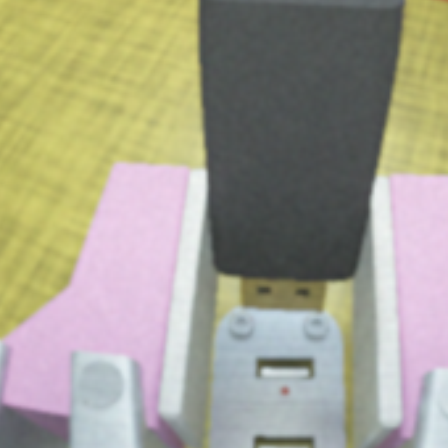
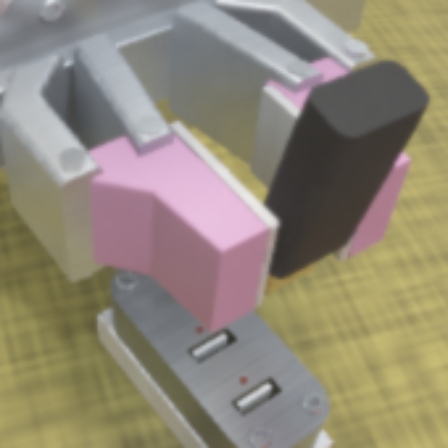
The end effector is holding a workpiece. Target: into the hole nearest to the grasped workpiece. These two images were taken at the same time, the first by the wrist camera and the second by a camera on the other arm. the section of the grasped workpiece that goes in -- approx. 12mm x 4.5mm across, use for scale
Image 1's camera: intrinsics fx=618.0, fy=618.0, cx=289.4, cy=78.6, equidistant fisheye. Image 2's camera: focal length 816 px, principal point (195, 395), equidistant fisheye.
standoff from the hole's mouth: 43.8 mm
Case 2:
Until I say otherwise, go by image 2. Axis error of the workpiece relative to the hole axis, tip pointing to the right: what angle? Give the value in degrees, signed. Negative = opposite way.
-7
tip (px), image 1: (282, 299)
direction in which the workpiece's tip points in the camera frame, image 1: [-0.04, 0.79, 0.61]
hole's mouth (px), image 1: (285, 367)
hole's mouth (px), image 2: (256, 396)
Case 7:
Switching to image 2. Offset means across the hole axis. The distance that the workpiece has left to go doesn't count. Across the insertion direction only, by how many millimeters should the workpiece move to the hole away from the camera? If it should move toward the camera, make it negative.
-2.0 mm
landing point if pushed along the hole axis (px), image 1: (280, 376)
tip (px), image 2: (283, 274)
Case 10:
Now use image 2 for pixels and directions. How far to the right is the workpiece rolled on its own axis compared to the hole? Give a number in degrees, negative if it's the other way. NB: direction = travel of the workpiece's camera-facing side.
-1
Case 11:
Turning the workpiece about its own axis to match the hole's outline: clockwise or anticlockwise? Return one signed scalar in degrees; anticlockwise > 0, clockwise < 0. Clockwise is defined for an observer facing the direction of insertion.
1
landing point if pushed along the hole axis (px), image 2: (255, 388)
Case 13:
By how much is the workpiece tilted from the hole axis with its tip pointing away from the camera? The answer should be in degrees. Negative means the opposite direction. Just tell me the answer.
7
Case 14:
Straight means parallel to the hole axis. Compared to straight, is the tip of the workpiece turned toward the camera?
No
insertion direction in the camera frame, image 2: [-0.06, 0.50, 0.87]
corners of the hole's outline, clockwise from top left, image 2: (230, 401), (270, 376), (283, 390), (242, 417)
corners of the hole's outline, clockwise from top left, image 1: (255, 356), (314, 357), (314, 378), (255, 378)
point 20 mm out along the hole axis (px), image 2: (268, 350)
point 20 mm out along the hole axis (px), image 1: (286, 338)
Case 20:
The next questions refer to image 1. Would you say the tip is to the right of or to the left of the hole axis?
left
